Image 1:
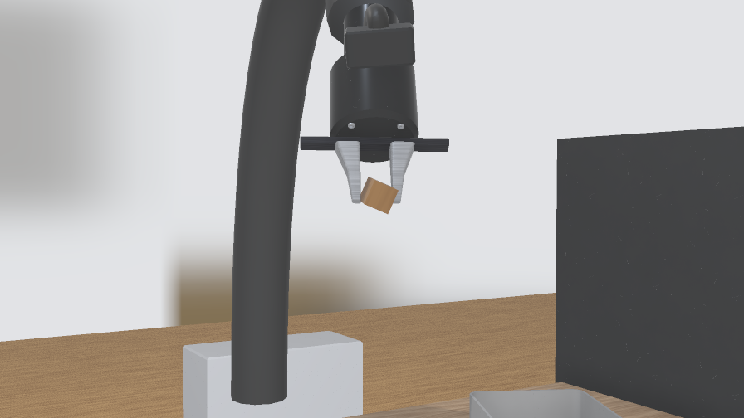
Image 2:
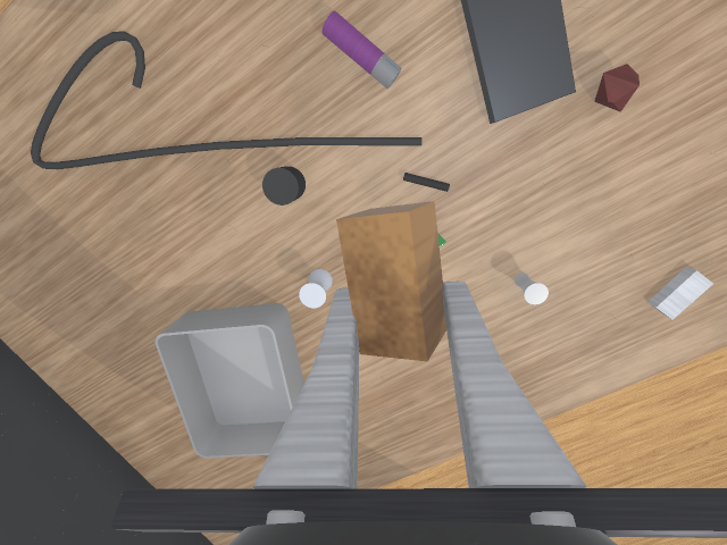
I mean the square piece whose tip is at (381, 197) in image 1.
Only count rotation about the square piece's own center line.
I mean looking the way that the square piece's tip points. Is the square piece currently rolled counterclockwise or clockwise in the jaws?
counterclockwise
